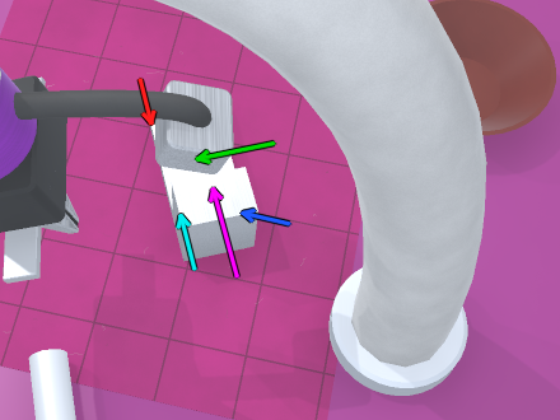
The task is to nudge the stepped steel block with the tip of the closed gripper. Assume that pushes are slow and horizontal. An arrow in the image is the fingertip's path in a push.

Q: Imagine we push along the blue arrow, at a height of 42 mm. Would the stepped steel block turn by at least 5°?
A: Yes.
